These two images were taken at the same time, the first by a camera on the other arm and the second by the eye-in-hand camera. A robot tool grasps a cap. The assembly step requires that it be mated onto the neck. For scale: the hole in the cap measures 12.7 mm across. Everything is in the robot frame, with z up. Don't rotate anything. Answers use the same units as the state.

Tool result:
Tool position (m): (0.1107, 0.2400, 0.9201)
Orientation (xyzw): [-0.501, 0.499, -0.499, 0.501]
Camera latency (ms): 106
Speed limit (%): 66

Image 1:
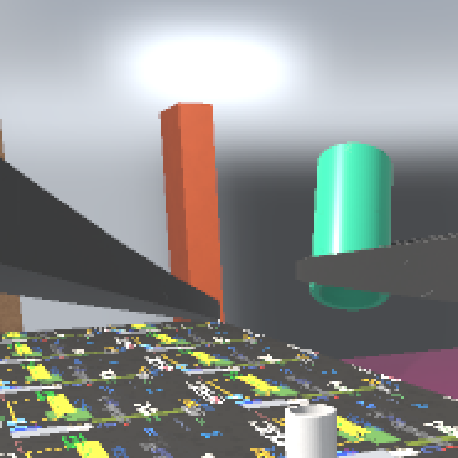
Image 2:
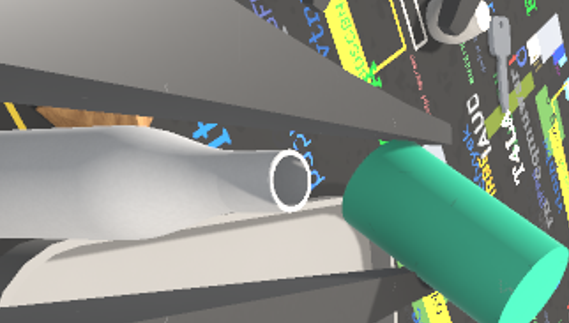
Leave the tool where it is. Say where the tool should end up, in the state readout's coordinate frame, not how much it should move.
(0.1107, 0.2400, 0.9201)
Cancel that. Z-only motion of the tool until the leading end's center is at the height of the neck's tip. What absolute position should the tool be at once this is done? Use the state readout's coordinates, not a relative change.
(0.1107, 0.2400, 0.8960)
